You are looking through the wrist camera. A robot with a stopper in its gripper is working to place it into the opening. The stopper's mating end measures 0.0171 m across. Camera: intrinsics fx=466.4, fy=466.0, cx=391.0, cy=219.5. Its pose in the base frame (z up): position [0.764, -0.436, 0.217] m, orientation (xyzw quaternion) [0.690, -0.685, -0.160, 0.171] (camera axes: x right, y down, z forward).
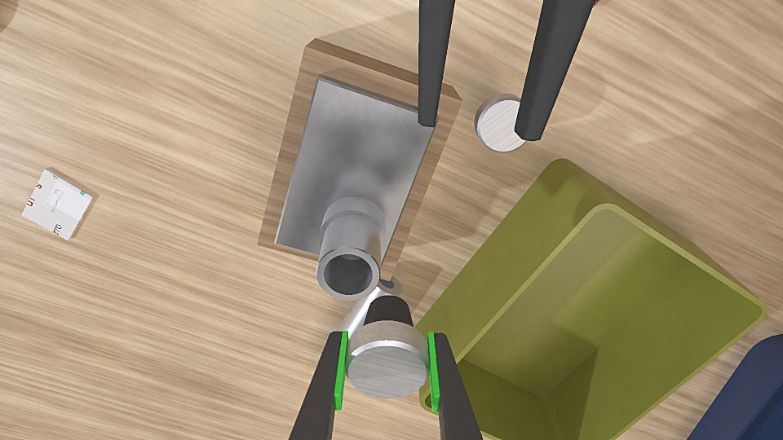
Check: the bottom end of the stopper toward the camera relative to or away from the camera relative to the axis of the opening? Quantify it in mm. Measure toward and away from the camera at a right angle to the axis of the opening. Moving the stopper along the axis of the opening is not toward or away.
away, 0.6 mm

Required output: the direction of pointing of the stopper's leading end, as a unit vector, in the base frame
[0.08, -0.03, -1.00]

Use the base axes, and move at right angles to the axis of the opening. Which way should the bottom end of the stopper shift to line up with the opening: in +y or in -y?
+y

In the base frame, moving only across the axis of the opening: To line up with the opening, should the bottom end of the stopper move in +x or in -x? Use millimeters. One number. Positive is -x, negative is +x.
-1.5

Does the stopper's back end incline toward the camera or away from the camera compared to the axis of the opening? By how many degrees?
away, 4.8°

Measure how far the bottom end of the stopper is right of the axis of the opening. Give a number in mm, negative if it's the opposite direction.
14.5

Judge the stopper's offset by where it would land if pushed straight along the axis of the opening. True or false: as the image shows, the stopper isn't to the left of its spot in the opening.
True

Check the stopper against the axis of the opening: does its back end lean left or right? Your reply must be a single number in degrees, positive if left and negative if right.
1.2
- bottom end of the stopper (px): (388, 310)
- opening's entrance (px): (348, 275)
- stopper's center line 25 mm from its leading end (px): (387, 372)
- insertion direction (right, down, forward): [-0.01, -0.45, 0.89]
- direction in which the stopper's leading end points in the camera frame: [0.01, -0.53, 0.85]
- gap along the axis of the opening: 18.7 mm
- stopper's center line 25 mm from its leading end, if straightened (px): (389, 367)
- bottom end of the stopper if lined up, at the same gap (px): (344, 307)
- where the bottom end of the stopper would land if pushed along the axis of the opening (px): (388, 278)
